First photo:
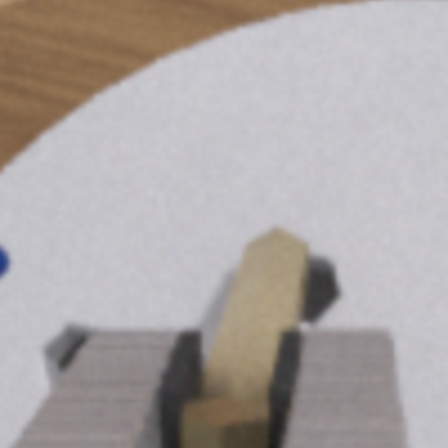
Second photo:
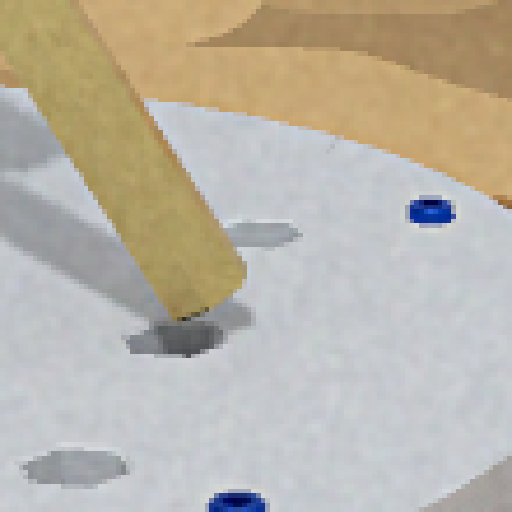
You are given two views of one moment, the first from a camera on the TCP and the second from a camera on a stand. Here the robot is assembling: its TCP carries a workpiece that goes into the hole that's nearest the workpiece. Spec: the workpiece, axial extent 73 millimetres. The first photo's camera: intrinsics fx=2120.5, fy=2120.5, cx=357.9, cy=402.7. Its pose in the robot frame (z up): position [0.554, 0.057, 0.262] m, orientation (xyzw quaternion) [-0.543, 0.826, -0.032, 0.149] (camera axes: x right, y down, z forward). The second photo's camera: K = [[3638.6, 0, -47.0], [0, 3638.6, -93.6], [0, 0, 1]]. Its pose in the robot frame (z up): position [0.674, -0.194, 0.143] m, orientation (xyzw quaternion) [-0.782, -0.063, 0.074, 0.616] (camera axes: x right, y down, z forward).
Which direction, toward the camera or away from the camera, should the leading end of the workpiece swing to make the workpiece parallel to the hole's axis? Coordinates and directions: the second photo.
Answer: Away
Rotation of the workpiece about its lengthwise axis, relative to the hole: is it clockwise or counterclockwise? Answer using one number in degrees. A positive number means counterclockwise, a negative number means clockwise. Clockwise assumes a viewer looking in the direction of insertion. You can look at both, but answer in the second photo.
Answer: -17
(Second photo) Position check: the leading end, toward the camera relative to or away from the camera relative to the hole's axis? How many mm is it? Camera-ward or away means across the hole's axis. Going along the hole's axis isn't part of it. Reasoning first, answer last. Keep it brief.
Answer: The second photo: leading end at (214, 299), hole at (174, 337)
The first photo: leading end at (277, 259), hole at (303, 288)
Let g be the gap along the axis, d the offset away from the second photo's camera, and s the offset to the right in the second photo
s ≈ 3.3 mm
In the second photo it looks 3.1 mm out along the axis: 0.94 g + 0.34 d = 3.1
In the first photo it looks 0.0 mm across the axis (right is positive): -0.98 d + 0.18 s = 0.0
Solving: g = 3.1 mm, d = 0.6 mm
Answer: 0.6 mm away
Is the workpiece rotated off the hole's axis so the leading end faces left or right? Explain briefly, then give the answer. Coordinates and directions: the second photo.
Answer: Leading end at (214, 299)
20 mm back along its center line: (82, 92)
If it were straight, that would be at (208, 61)
The difference has a component of 127.5 px left
At about 12.46 px/mm, that's 127.5 / 12.46 = 10.2 mm
Its back end leans asin(10.2 / 20) = 31° that way, so its leading end points right
Answer: Right
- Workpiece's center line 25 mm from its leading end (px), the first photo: (263, 317)
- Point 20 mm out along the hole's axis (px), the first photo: (257, 236)
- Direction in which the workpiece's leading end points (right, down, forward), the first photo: [0.02, -0.29, 0.96]
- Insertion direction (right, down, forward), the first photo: [0.21, 0.21, 0.95]
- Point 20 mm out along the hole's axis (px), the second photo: (168, 101)
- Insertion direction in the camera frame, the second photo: [0.04, 0.97, 0.23]
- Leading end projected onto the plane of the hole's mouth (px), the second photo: (214, 334)
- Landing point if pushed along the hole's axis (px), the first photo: (284, 267)
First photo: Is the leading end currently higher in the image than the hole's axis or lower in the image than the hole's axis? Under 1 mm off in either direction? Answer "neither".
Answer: Higher
